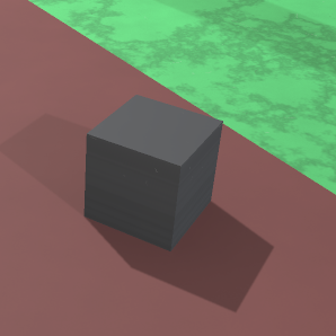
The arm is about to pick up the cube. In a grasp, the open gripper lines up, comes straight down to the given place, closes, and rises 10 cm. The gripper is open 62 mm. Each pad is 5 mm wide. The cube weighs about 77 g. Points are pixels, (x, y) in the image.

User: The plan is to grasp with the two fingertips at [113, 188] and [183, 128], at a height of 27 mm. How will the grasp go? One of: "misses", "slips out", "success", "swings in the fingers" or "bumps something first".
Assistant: success
